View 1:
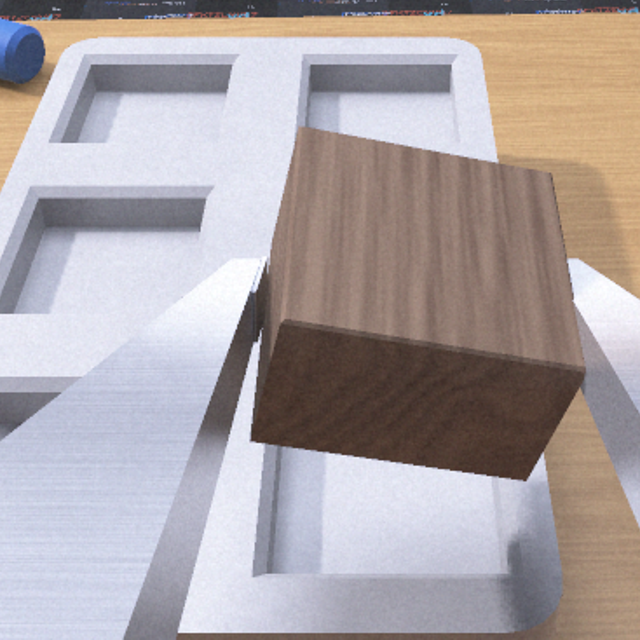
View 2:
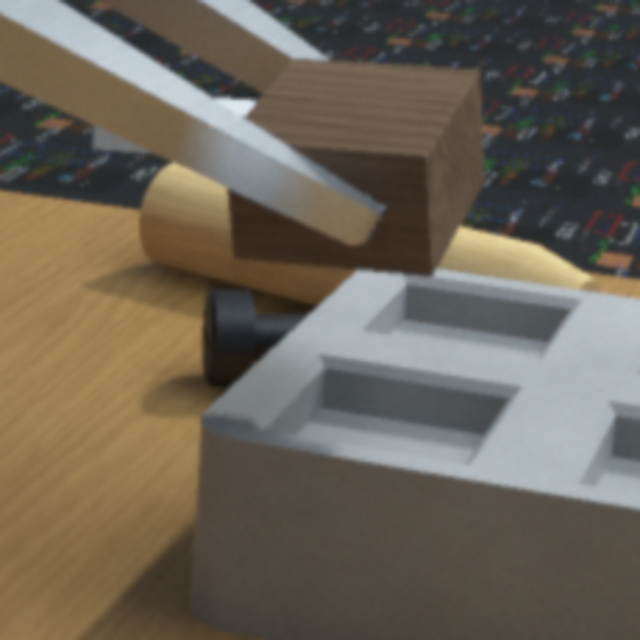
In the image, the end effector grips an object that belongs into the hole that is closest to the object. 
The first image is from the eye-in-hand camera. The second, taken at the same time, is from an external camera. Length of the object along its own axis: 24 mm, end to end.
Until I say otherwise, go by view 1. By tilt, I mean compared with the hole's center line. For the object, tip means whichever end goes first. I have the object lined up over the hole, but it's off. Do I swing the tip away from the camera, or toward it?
Toward the camera.

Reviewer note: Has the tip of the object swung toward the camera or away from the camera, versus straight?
The tip has swung 3° away from the camera.

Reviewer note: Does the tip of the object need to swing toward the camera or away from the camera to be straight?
The tip needs to swing 3° toward the camera.

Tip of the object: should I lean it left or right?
Right.

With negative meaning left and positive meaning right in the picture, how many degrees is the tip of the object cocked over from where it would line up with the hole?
-13°

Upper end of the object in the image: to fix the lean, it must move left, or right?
left

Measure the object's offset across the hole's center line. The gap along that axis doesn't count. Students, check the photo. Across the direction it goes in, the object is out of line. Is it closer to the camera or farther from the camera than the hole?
Closer

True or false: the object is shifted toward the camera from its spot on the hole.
True

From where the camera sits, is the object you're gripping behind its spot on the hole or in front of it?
In front
